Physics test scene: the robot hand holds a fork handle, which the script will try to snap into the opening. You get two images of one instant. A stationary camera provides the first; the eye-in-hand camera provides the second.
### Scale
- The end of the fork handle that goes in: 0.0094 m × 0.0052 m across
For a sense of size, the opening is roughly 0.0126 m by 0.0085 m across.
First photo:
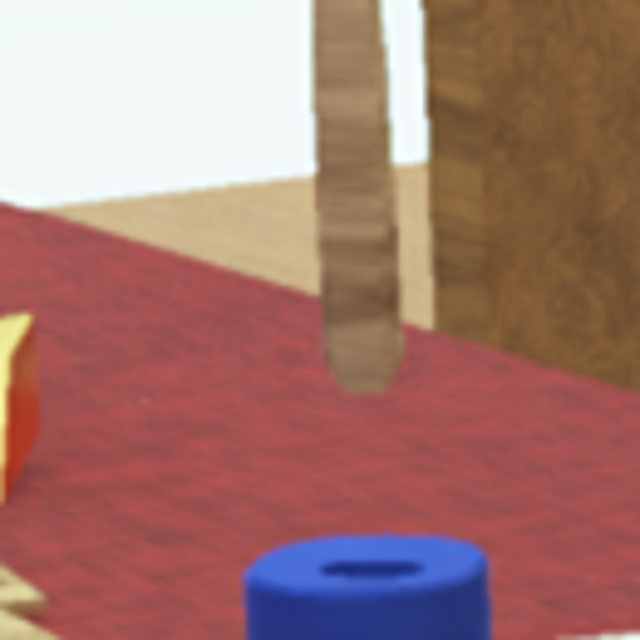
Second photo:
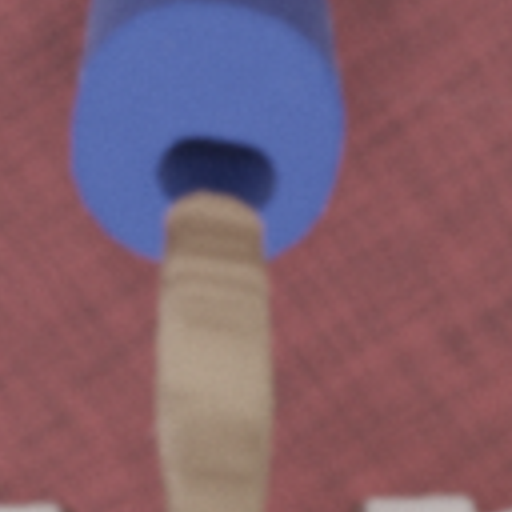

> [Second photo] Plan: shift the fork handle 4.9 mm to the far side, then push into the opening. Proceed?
Yes. It's already straight, so go ahead.
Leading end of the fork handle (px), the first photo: (365, 390)
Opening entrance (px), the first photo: (371, 569)
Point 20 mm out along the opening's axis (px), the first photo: (363, 401)
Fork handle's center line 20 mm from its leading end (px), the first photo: (357, 220)
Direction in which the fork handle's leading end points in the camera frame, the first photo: [0.01, 0.97, 0.25]
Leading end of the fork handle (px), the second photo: (214, 211)
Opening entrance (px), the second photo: (217, 177)
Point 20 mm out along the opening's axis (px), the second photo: (217, 257)
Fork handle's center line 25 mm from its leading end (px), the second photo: (214, 329)
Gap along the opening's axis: 20.3 mm
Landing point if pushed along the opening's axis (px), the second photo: (214, 132)
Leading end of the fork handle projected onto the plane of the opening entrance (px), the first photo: (373, 559)
